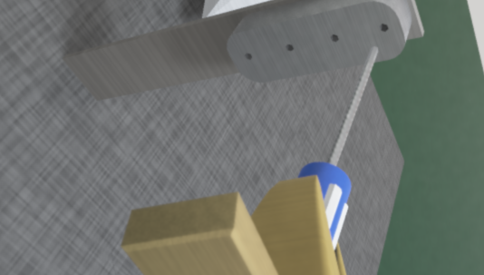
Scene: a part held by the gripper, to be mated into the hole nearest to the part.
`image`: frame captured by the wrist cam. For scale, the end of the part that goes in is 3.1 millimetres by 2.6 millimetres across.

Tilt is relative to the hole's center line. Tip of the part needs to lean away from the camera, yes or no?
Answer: No
